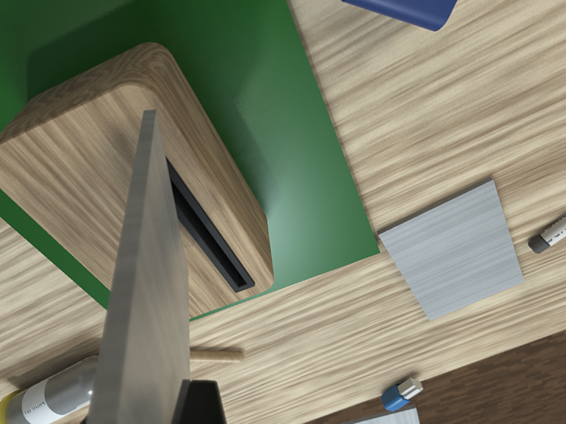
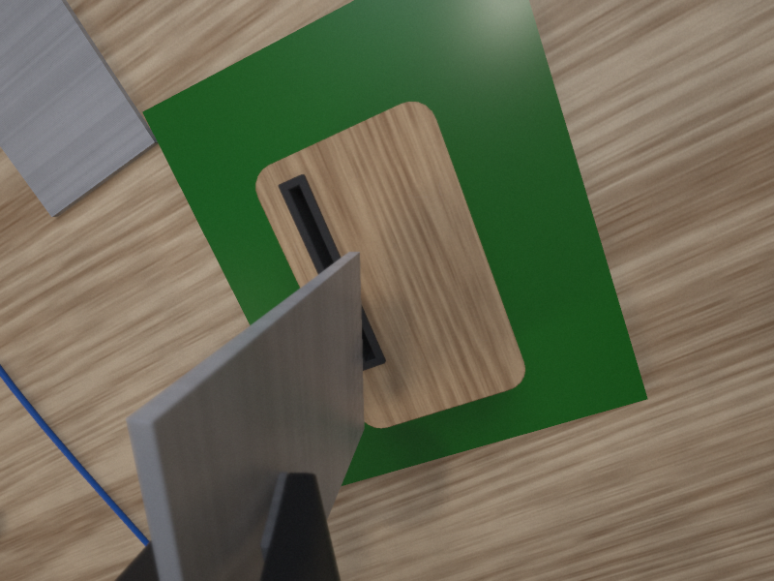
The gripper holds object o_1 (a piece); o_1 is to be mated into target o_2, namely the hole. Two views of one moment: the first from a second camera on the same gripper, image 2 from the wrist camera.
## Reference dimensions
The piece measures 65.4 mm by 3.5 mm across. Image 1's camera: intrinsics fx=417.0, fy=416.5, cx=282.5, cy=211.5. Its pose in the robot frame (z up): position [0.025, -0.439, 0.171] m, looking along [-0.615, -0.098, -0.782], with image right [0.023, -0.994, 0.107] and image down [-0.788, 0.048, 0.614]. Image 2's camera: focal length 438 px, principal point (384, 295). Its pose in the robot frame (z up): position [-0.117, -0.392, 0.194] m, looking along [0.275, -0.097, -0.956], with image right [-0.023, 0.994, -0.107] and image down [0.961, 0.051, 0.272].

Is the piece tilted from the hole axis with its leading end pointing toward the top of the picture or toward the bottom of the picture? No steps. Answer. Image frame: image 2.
up
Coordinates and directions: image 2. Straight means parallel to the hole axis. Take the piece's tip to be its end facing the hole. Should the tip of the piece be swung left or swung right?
It should be swung left.
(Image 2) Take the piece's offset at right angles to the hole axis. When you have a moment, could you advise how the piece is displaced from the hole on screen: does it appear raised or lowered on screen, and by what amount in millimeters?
Lowered, 21.8 mm
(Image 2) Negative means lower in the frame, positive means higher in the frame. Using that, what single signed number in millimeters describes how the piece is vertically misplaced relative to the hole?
-21.8 mm
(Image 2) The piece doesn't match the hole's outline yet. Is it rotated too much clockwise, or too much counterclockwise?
It's rotated too much clockwise.
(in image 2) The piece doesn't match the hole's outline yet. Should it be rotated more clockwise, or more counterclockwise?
It should be rotated more counterclockwise.
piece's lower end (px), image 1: (169, 202)
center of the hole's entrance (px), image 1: (205, 234)
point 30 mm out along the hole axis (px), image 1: (201, 294)
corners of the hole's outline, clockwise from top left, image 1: (151, 171), (161, 166), (246, 284), (238, 287)
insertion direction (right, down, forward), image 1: [-0.11, -0.61, 0.78]
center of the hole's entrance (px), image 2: (334, 277)
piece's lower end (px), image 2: (357, 345)
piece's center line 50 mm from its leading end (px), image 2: (304, 430)
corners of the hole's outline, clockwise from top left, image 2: (288, 189), (299, 185), (375, 358), (366, 361)
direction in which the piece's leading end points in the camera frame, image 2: [0.19, -0.29, 0.94]
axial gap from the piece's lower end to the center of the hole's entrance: 7.4 mm
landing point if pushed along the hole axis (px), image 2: (360, 337)
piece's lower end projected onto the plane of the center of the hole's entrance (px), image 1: (171, 189)
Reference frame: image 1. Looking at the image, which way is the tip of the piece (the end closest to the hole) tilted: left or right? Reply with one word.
left
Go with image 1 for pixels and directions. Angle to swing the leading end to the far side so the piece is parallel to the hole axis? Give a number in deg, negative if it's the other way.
-3
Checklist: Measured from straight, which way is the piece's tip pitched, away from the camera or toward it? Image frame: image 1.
The tip is pitched 3° away from the camera.
